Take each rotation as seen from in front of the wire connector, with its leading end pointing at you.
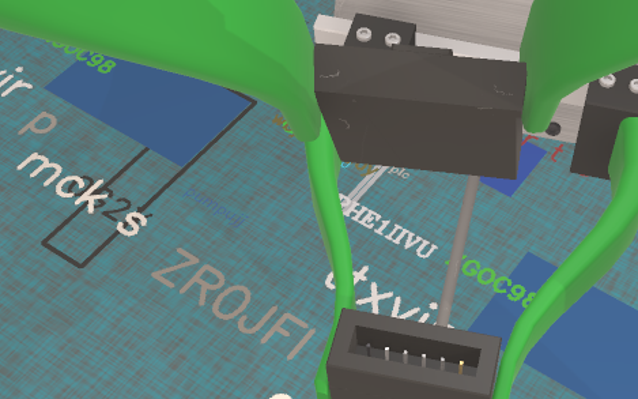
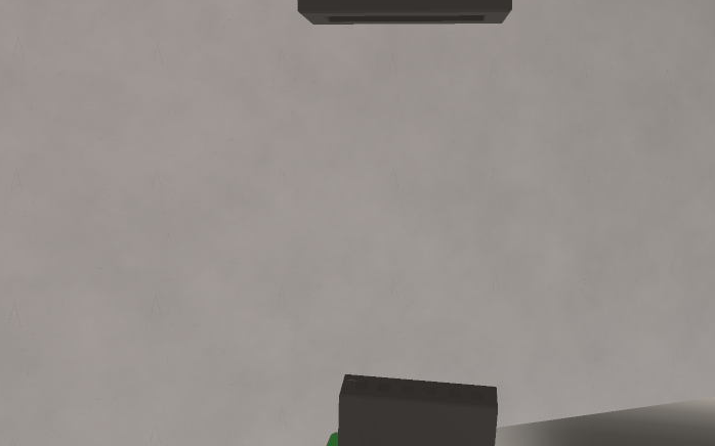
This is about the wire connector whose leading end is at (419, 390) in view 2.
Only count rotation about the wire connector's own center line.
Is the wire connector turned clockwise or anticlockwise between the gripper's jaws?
anticlockwise

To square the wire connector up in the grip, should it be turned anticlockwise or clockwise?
clockwise
